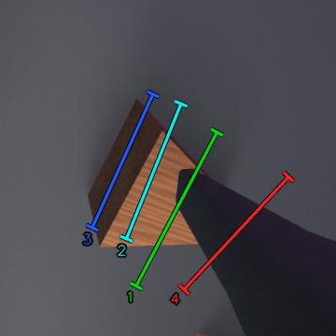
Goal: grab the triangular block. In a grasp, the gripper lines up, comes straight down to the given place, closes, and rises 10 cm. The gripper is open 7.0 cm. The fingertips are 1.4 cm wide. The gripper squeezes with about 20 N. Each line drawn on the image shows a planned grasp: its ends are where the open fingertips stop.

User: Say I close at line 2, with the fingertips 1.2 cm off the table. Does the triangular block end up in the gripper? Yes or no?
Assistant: Yes
